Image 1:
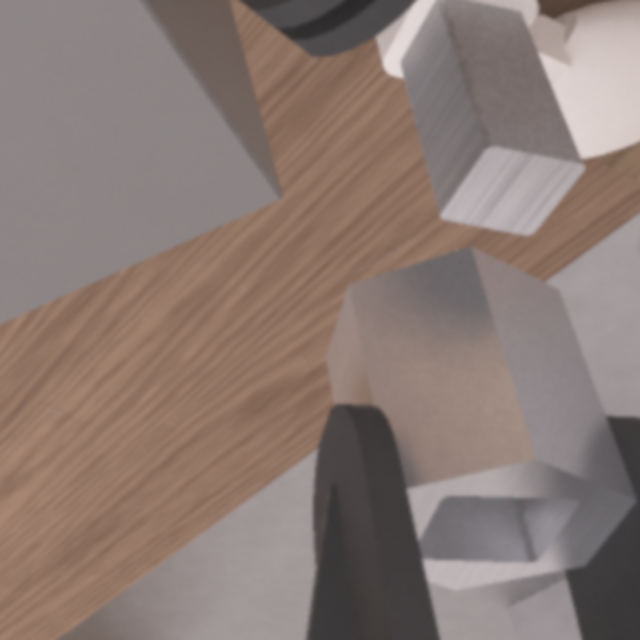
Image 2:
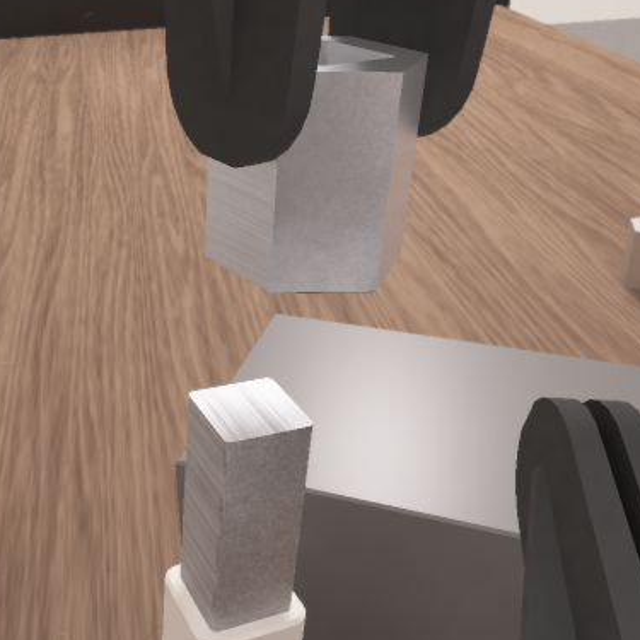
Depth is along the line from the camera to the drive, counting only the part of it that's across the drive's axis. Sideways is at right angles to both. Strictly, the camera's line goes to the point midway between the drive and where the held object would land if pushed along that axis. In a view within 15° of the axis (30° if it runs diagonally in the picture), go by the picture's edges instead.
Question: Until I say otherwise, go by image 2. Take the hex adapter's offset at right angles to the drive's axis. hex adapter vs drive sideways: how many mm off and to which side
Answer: 5 mm, right
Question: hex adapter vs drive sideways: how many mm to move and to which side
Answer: 5 mm, left
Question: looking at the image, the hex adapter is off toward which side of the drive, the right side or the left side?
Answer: the right side
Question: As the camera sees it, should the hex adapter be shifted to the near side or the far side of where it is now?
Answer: the near side
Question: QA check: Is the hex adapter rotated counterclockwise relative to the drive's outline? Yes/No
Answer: Yes
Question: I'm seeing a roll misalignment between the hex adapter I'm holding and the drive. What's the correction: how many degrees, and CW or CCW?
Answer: 12° CW
